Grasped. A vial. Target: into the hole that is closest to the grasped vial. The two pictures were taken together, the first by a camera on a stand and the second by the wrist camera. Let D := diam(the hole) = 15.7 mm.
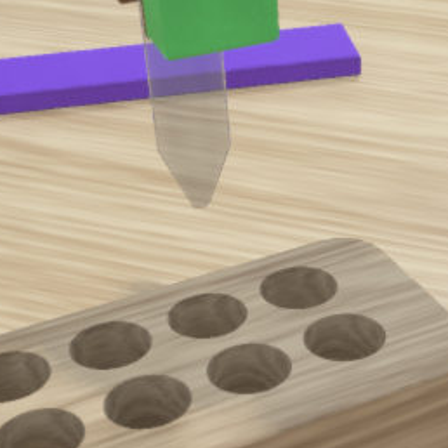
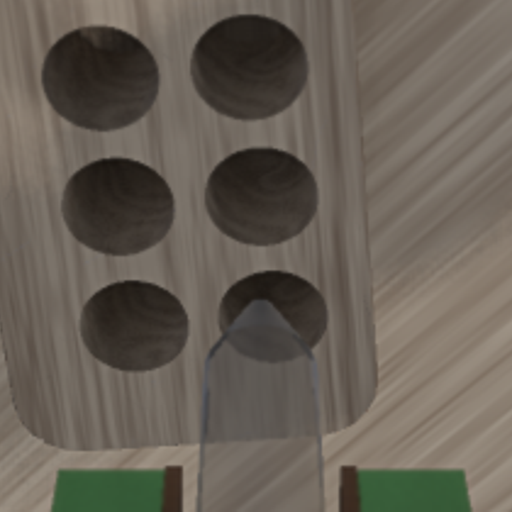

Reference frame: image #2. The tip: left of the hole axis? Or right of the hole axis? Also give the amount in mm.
0.1 mm left
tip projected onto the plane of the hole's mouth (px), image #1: (212, 314)
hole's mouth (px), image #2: (261, 197)
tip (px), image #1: (200, 204)
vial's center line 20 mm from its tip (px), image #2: (260, 420)
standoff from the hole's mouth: 24.4 mm
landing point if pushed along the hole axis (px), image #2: (260, 203)
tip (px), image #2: (260, 310)
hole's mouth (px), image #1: (207, 315)
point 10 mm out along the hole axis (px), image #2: (261, 237)
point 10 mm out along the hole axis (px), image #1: (202, 271)
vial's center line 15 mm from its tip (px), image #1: (192, 128)
